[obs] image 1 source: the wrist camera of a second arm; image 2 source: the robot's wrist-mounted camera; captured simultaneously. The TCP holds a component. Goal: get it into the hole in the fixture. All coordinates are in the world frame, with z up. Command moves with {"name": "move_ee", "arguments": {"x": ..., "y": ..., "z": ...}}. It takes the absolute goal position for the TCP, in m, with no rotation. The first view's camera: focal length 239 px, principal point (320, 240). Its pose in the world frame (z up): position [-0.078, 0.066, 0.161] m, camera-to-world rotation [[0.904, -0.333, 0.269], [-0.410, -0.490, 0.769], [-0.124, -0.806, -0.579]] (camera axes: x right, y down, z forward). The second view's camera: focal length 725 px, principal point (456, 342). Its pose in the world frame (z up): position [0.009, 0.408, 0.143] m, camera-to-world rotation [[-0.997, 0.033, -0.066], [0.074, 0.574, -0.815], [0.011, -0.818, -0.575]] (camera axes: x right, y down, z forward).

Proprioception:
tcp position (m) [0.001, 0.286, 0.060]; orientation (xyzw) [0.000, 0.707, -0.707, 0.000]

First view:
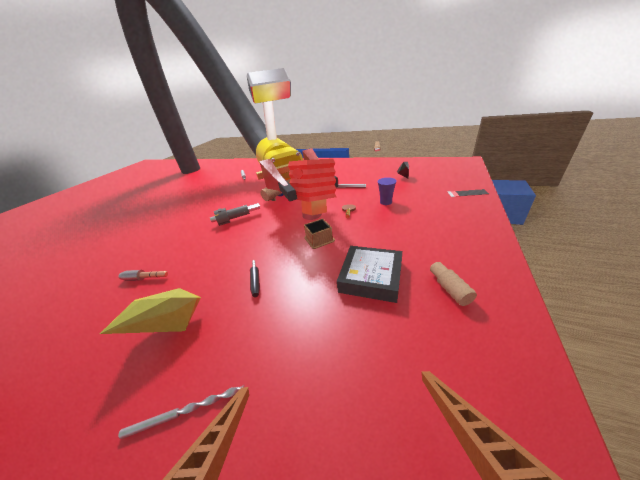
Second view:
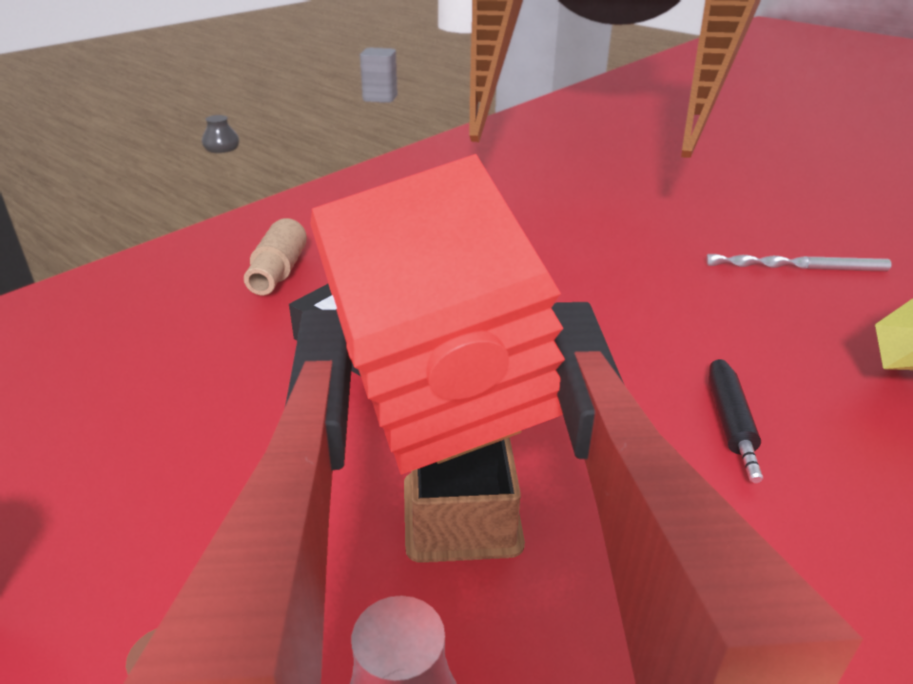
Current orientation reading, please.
[0.000, 0.707, -0.707, 0.000]
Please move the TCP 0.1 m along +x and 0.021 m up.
{"name": "move_ee", "arguments": {"x": 0.101, "y": 0.286, "z": 0.081}}
